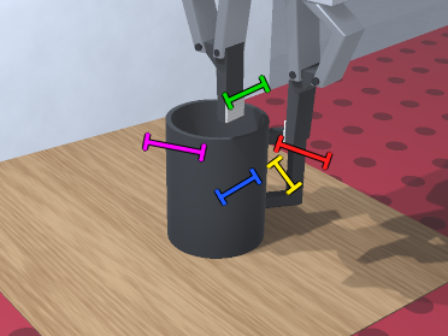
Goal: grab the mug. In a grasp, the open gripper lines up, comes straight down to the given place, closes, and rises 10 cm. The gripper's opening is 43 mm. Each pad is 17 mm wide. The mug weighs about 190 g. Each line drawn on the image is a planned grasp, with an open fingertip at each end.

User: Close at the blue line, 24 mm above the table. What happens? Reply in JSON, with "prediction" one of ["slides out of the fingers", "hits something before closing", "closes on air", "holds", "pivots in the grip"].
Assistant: {"prediction": "holds"}
